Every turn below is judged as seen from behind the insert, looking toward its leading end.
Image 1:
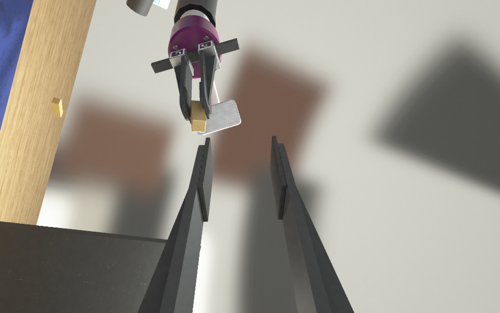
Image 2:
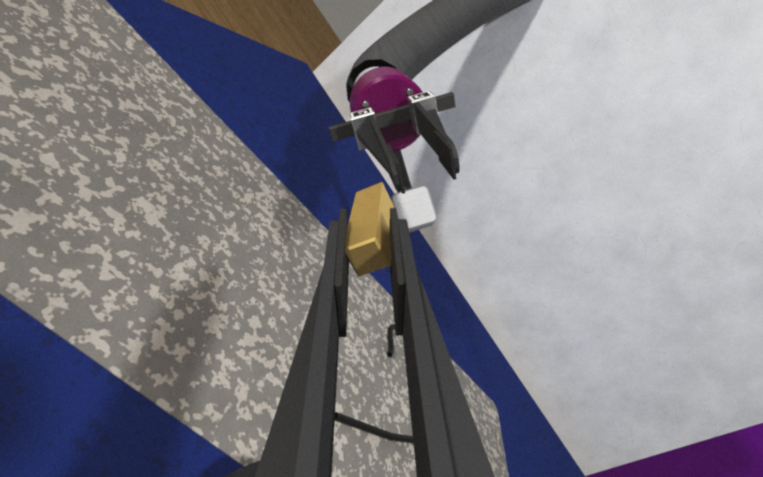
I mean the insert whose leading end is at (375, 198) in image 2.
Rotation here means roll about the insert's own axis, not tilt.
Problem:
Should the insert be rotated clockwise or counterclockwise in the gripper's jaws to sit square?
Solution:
clockwise
